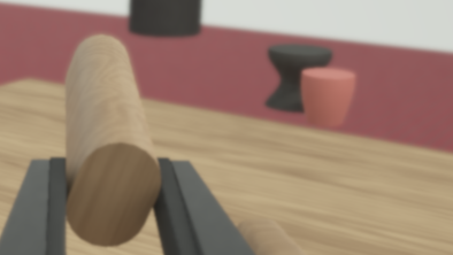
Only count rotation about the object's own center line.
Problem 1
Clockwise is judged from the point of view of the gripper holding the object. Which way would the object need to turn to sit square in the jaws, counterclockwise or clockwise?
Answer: counterclockwise
